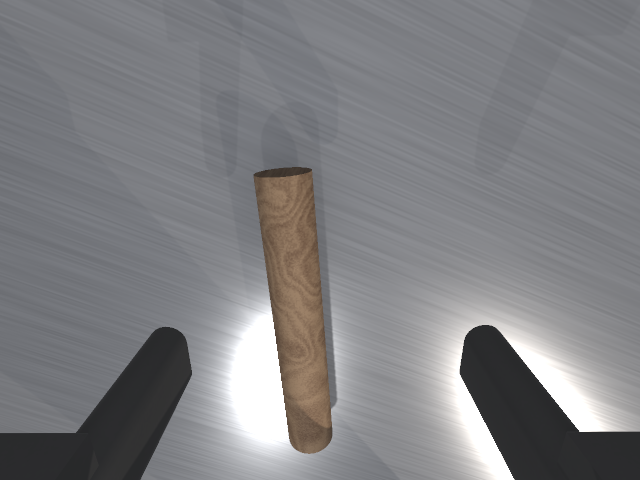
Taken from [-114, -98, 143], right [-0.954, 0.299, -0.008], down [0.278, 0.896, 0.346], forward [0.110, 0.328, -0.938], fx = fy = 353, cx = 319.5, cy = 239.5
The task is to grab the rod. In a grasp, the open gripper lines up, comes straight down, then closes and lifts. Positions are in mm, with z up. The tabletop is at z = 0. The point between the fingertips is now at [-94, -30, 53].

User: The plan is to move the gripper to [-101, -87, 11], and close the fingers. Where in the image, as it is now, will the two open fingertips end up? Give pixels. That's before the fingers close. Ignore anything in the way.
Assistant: [183, 152] and [412, 149]

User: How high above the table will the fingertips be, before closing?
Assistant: 11 mm

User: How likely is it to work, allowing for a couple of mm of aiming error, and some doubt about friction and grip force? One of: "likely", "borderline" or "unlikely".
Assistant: unlikely

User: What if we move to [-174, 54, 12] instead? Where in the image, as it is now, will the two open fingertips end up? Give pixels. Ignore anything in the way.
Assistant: [448, 398] and [627, 397]

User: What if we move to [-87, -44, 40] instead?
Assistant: [168, 302] and [419, 300]

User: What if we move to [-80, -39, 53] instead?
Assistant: [136, 344] and [410, 342]

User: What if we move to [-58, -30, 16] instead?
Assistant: [144, 318] and [343, 316]

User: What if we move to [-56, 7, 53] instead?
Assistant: [135, 462] and [371, 461]

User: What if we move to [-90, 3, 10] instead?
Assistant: [246, 352] and [430, 351]

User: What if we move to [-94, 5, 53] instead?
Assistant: [232, 434] and [478, 434]

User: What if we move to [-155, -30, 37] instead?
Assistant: [373, 279] and [626, 277]
